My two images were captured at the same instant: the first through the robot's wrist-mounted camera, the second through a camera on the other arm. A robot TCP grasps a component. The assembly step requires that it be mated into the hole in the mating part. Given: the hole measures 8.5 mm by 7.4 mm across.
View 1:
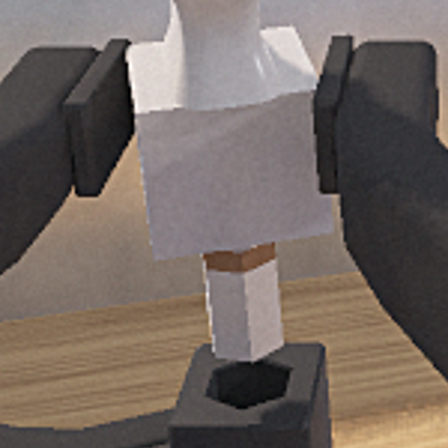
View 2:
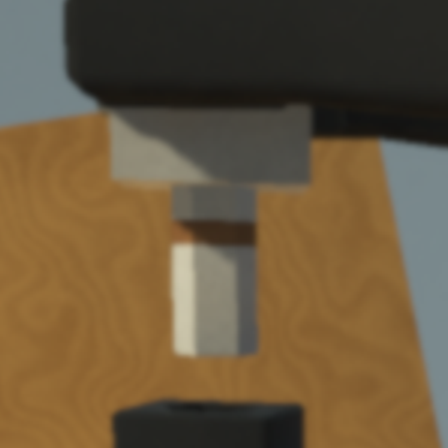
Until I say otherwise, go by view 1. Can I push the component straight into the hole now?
Not yet. Turn the component 16.7° clockwise, as seen from its rear end. Then slide it straight in.
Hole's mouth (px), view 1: (249, 382)
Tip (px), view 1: (247, 342)
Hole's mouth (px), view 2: (212, 407)
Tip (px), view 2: (216, 354)
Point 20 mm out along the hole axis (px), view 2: (208, 176)
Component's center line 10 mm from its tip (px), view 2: (214, 239)
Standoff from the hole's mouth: 4.7 mm
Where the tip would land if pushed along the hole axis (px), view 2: (217, 406)
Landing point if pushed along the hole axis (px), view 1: (251, 384)
